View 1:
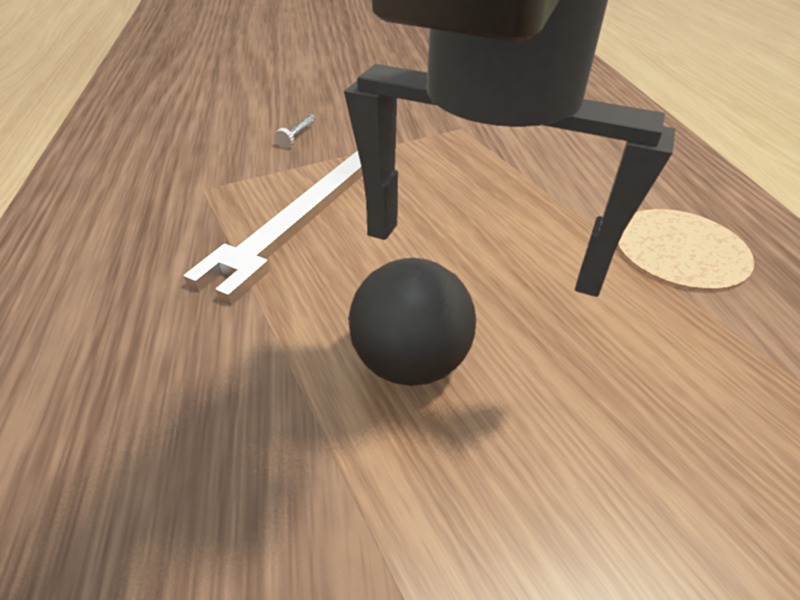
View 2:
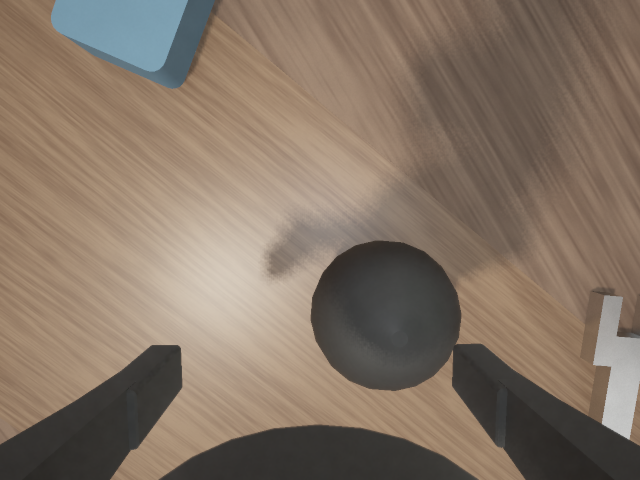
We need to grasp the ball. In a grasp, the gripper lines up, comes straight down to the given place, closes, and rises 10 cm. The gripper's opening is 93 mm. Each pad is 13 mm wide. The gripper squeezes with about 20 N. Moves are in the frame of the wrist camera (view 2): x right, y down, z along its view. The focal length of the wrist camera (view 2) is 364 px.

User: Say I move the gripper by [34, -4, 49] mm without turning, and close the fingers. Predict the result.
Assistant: It's held firmly, and lifts cleanly.

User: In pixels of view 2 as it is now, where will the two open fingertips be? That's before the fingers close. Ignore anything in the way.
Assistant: [291, 323] and [484, 323]
